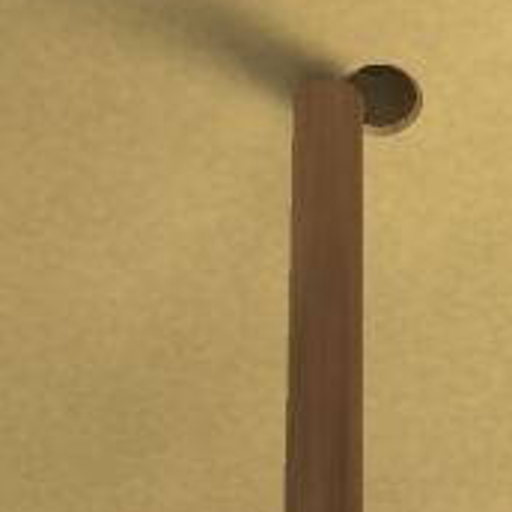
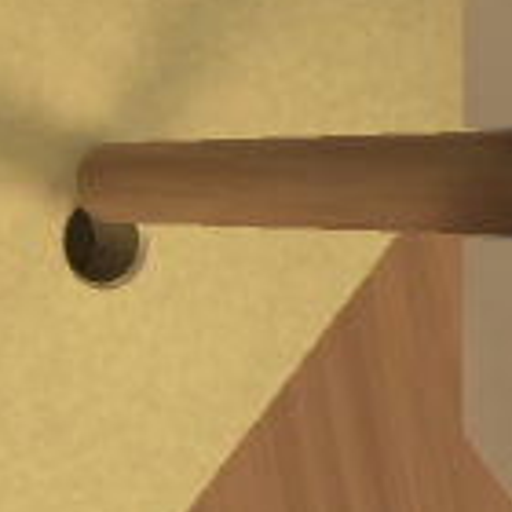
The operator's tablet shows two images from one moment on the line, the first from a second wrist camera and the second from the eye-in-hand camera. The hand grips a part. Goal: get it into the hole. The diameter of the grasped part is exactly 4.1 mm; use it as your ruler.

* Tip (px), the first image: (328, 100)
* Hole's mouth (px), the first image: (379, 100)
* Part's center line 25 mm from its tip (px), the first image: (324, 436)
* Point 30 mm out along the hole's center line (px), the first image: (374, 473)
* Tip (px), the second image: (110, 182)
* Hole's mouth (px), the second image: (106, 240)
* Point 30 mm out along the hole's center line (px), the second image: (453, 244)
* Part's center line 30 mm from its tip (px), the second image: (401, 182)
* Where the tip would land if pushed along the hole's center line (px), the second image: (107, 182)
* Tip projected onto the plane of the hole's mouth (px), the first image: (328, 97)
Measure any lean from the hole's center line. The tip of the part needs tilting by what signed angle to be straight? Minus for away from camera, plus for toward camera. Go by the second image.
+6°
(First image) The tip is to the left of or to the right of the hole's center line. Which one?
Left
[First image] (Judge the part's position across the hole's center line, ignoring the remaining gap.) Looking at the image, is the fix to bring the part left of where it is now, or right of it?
The fix is to bring it right.
